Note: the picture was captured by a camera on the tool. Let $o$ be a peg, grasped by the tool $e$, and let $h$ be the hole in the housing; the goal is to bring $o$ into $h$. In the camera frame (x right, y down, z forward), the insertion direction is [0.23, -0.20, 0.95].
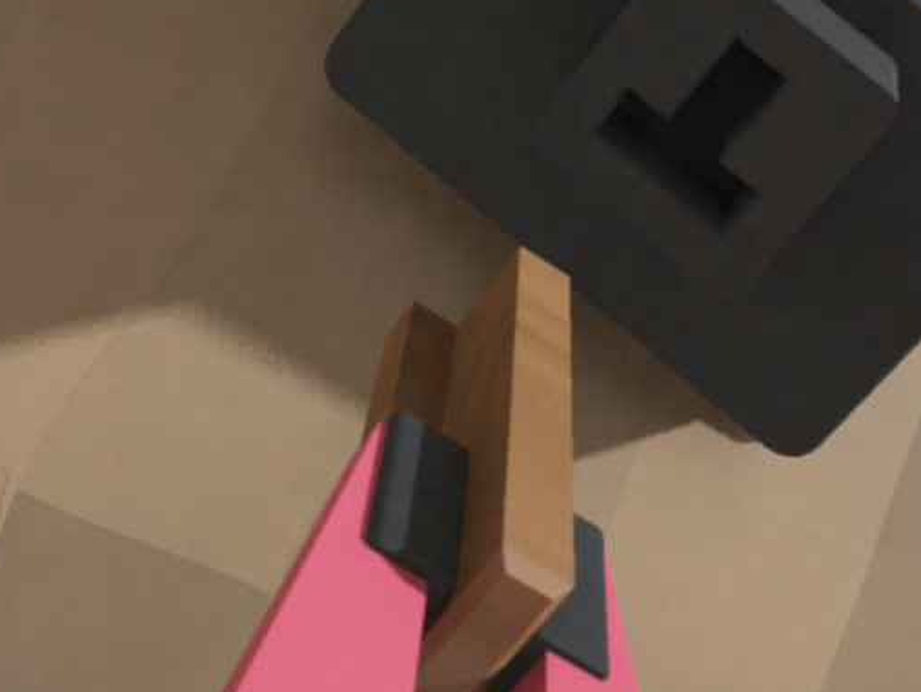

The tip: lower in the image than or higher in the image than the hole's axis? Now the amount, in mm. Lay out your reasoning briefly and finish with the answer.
Tip at [498, 315], hole at [708, 122]
Gap along the axis ≈ 10.7 mm
Pushed straight in, it lands at [521, 284]
Its miss has a component of 174.6 px down in the image
Scale that way ≈ 7.79 px/mm
Offset = 174.6 / 7.79 = 22.4 mm
=> 22.4 mm lower

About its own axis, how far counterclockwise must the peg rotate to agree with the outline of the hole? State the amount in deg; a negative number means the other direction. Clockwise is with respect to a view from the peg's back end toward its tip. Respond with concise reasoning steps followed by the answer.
Across its tip, its midline runs from [439, 278] to [555, 351]
Matched to the hole, that would run from [440, 278] to [555, 351]
So it's rolled about 1° counterclockwise
=> -1

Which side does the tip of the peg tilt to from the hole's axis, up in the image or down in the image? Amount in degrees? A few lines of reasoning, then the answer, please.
Tip at [498, 315]
50 mm back along its center line: [473, 615]
If it were straight, that would be at [334, 534]
The difference has a component of 75.7 px down in the image
At about 10.76 px/mm, that's 75.7 / 10.76 = 7.0 mm
Its back end leans asin(7.0 / 50) = 8° that way, so its tip points up in the image
=> 8 degrees up

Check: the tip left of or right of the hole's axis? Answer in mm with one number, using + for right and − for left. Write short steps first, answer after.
Tip at [498, 315], hole at [708, 122]
Gap along the axis ≈ 10.7 mm
Pushed straight in, it lands at [521, 284]
Its miss has a component of 186.0 px left
Scale that way ≈ 7.98 px/mm
Offset = 186.0 / 7.98 = 23.3 mm
=> -23.3

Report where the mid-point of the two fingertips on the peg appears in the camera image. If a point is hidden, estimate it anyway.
[481, 497]

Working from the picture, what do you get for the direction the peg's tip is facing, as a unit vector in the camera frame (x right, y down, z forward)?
[0.00, -0.34, 0.94]

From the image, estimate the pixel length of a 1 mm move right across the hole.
8.4
